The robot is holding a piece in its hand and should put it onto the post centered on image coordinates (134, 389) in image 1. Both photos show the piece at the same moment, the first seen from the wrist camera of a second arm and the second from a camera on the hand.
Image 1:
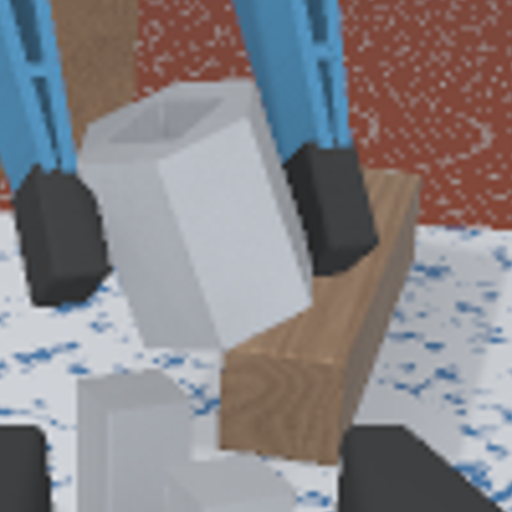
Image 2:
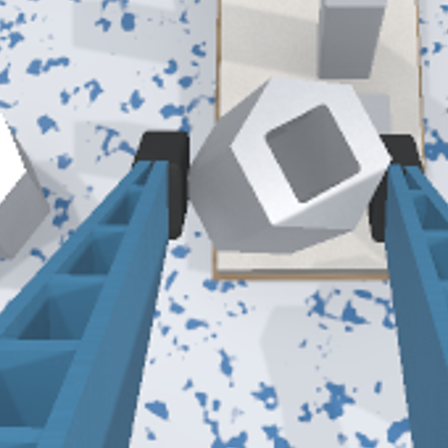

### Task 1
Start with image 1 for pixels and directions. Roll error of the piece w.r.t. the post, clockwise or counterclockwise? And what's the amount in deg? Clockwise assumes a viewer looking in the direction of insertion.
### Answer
counterclockwise, 31 degrees

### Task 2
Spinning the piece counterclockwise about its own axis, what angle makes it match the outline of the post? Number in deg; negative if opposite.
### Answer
-31

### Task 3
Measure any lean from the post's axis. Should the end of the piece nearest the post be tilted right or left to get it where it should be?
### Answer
left

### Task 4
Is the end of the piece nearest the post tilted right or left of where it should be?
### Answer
right

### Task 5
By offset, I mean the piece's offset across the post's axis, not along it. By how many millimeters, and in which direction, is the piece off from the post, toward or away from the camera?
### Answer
21 mm away from the camera

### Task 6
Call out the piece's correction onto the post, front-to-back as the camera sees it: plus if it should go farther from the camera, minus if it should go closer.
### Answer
-21 mm

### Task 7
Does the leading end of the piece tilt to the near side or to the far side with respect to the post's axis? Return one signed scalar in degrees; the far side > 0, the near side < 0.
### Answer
7

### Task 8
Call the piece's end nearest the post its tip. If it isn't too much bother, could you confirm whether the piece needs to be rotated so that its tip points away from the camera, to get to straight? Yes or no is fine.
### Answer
No

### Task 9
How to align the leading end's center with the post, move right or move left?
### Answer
left
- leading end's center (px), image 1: (230, 305)
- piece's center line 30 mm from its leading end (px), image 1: (166, 122)
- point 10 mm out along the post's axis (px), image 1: (135, 320)
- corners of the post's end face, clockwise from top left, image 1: (74, 379), (159, 367), (195, 399), (108, 412)
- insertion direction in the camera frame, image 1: [-0.03, 0.94, 0.34]
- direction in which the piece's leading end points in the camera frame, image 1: [0.31, 0.85, 0.43]
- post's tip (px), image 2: (358, 124)
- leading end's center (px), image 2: (253, 187)
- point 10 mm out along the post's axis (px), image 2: (362, 109)
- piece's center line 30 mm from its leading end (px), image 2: (312, 153)
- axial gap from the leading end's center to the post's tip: 5 mm
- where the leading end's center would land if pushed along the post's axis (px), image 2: (253, 193)
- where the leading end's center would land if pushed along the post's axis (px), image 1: (229, 337)

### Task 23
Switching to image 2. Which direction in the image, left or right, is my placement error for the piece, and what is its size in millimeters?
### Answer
Left, 19 mm

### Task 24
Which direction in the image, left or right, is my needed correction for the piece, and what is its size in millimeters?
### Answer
Right, 19 mm
